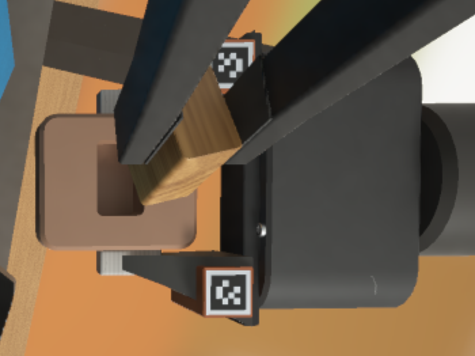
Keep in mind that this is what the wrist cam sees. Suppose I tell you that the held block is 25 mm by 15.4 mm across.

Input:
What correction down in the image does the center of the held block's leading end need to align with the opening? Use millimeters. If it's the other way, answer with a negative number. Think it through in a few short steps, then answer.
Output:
Leading end at [152, 161], opening at [120, 177]
Gap along the axis ≈ 36.1 mm
Pushed straight in, it lands at [122, 169]
Its miss has a component of 8.5 px up in the image
Scale that way ≈ 2.9 px/mm
Offset = 8.5 / 2.9 = 2.9 mm
=> 2.9
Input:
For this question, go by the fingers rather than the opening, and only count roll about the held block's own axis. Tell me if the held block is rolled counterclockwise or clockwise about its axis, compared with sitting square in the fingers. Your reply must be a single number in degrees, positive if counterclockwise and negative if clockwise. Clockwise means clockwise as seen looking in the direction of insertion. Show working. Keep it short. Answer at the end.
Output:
Across its leading end, its midline runs from [139, 122] to [167, 201]
Square in the fingers, that would run from [148, 121] to [157, 202]
So it's rolled about 13° counterclockwise
=> 13
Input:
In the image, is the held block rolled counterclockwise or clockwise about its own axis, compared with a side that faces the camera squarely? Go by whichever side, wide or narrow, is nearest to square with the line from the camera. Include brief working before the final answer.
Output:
Across its leading end, its midline runs from [139, 122] to [167, 201]
Square to the camera, that would run from [118, 134] to [187, 187]
So it's rolled about 36° clockwise
=> clockwise
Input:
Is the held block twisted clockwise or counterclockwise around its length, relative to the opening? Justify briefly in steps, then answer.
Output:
Across its leading end, its midline runs from [139, 122] to [167, 201]
Matched to the opening, that would run from [148, 121] to [157, 202]
So it's rolled about 13° counterclockwise
=> counterclockwise
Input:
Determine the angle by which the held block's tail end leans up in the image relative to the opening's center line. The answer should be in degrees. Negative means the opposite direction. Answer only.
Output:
19
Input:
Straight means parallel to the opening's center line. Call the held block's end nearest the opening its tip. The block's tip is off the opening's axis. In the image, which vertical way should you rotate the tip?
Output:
Up
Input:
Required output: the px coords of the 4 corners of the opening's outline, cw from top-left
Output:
[96, 140], [144, 139], [144, 215], [97, 216]
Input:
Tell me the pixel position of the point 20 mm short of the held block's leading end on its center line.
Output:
[177, 130]
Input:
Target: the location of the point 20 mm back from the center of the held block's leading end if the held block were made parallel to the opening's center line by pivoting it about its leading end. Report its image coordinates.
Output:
[175, 155]
